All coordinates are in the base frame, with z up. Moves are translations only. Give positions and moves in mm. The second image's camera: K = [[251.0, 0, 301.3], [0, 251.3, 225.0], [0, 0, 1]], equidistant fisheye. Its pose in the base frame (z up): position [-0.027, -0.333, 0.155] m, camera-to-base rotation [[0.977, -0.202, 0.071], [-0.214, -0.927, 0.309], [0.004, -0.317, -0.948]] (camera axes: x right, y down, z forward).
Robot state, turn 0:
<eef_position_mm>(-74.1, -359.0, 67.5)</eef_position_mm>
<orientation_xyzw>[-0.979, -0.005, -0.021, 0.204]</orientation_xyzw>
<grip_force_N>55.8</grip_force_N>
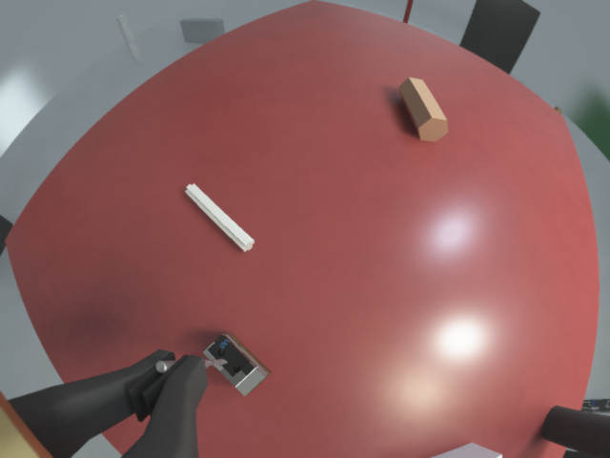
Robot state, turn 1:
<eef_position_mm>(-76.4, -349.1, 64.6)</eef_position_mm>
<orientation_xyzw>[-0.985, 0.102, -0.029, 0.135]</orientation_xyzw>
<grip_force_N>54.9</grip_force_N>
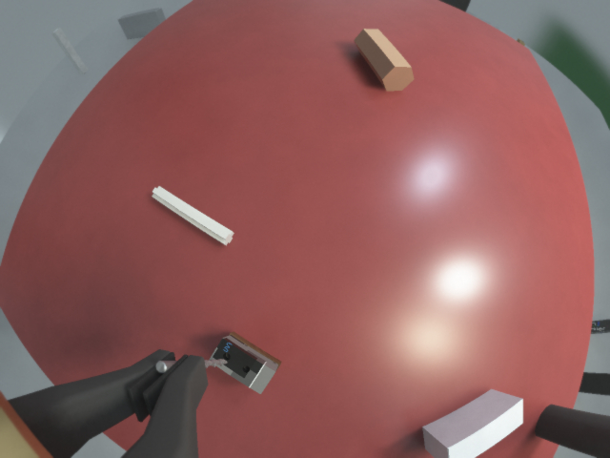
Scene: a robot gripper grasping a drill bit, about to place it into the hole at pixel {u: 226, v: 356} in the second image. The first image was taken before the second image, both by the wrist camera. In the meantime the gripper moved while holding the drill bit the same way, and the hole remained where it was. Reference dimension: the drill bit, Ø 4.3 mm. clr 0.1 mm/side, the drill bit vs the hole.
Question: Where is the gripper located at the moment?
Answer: (-76.4, -349.1, 64.6)

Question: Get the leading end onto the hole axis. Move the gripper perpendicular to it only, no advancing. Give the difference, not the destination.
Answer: (-0.1, 2.1, 0.0)

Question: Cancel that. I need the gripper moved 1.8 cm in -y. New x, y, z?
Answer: (-76.4, -367.1, 64.6)
